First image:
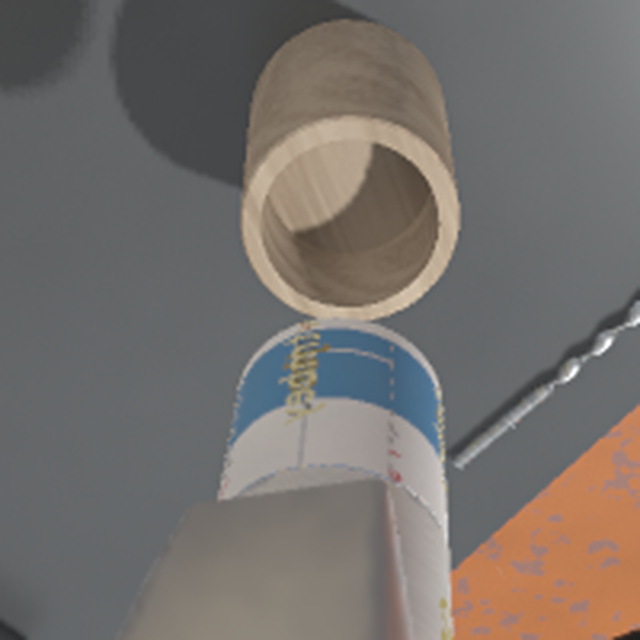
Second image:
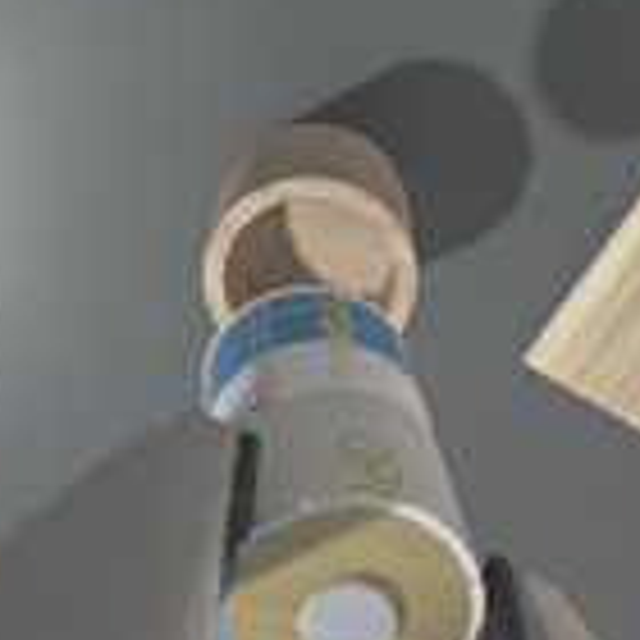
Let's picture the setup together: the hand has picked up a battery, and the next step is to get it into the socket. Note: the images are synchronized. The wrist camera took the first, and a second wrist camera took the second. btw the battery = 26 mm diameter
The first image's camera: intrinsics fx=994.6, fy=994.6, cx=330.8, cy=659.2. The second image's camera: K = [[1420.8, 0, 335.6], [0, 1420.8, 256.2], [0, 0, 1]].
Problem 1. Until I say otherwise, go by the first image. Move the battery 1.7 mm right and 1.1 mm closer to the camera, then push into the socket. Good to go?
No. Swing the battery's rear end 3° right and 5° farther from the camera, pivoting on its leading end. Then make that move, and guide it straight in.

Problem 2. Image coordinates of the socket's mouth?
(349, 229)

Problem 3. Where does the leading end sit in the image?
(339, 409)

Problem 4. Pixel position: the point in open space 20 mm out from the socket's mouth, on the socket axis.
(351, 310)

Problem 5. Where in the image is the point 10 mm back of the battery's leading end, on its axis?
(336, 458)

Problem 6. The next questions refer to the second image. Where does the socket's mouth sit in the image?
(310, 280)

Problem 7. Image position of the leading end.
(306, 379)

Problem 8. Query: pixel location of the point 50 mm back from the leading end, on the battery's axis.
(347, 618)

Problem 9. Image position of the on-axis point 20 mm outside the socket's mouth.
(308, 332)

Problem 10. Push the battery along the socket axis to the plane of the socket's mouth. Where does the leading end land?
(311, 267)

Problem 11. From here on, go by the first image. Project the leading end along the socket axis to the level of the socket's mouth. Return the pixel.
(338, 236)

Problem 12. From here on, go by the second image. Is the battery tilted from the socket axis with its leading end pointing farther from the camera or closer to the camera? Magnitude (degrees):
closer, 1°

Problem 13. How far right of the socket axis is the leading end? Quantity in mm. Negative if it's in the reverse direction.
0.1

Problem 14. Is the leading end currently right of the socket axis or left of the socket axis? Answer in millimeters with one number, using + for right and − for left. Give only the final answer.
0.1
